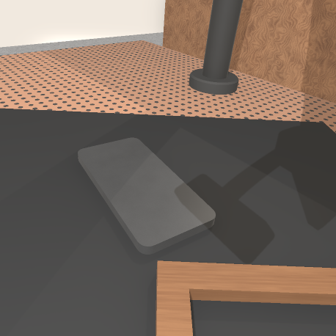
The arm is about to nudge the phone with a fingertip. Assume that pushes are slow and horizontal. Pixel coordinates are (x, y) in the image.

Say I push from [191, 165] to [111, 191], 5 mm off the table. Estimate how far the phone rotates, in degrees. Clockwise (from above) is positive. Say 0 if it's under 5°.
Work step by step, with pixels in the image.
In the image, it goes mostly left.
The center of mass is at [138, 182].
The push's line passes through the center of mass.
Pushing left, through the center of mass, slides it with almost no turn.
Answer: 0
